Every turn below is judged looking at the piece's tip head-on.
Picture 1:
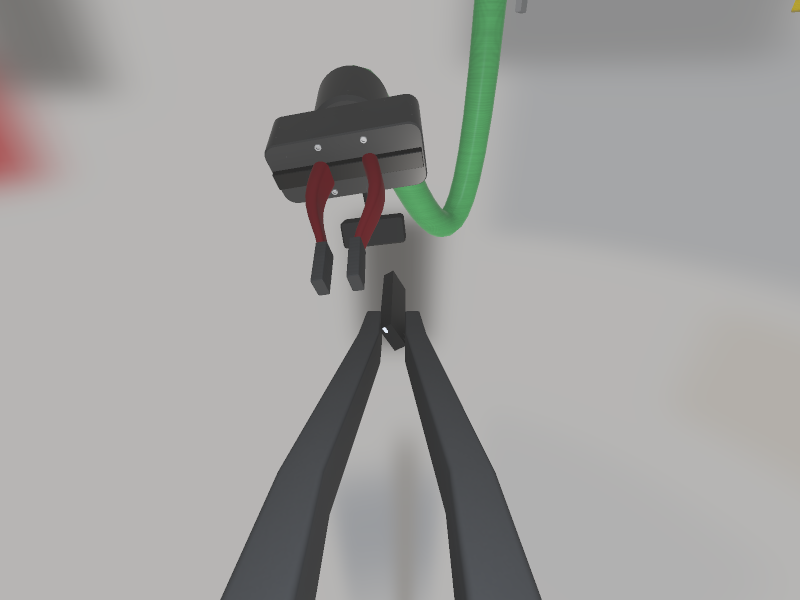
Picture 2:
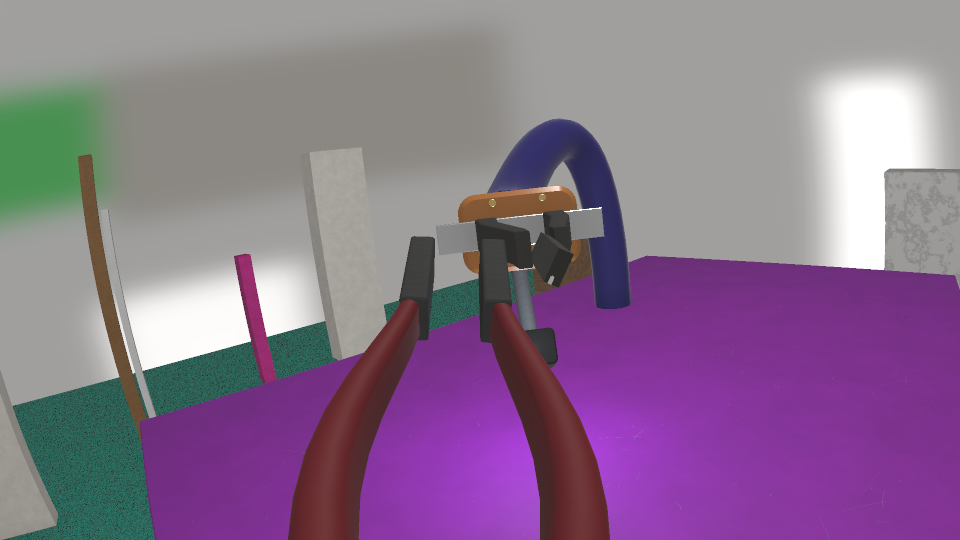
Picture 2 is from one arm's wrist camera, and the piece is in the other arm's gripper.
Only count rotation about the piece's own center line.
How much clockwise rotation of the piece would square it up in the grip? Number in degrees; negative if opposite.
-30
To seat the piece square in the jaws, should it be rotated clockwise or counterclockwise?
counterclockwise
